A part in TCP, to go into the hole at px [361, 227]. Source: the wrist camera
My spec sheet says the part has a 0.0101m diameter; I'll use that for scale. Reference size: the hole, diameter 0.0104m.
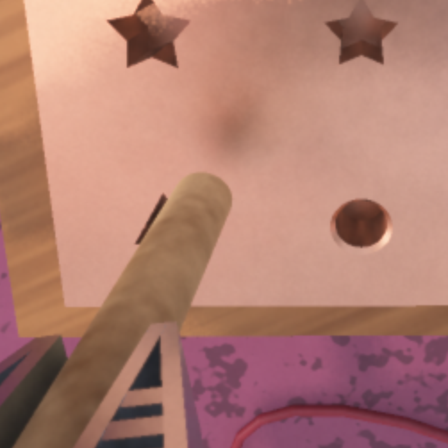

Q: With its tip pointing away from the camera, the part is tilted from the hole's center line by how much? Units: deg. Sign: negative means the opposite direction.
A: 0

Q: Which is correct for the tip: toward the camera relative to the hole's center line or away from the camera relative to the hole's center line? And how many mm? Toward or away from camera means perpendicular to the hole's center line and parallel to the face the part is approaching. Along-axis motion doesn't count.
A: toward, 6.4 mm

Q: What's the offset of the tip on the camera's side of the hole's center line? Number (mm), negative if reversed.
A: 6.4

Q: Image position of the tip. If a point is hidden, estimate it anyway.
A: (203,199)

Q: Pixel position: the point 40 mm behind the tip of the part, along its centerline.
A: (111,376)

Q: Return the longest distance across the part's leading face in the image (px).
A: 59 px

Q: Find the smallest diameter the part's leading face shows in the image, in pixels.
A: 52 px

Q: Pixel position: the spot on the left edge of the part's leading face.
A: (173,192)

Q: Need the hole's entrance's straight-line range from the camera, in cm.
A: 13.0 cm

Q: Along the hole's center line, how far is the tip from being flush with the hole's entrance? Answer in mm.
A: 12.9 mm

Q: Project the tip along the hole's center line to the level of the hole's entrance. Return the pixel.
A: (220,166)

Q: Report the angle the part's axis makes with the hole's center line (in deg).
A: 0 deg
